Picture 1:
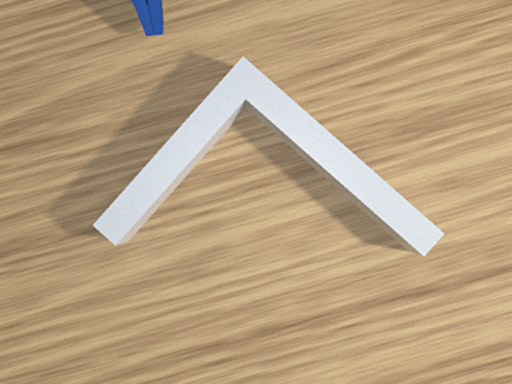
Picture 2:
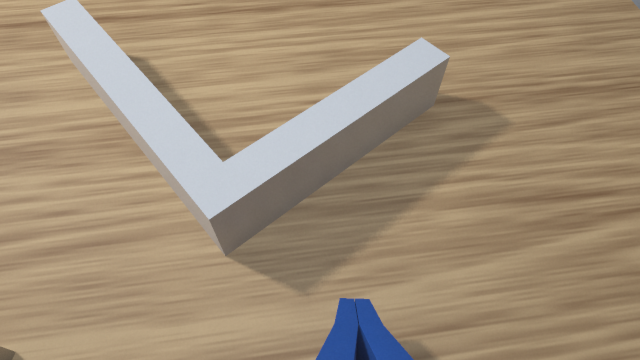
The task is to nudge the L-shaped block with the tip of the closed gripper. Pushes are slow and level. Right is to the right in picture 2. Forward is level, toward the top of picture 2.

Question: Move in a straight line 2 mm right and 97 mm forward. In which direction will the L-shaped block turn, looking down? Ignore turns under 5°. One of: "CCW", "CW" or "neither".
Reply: CCW
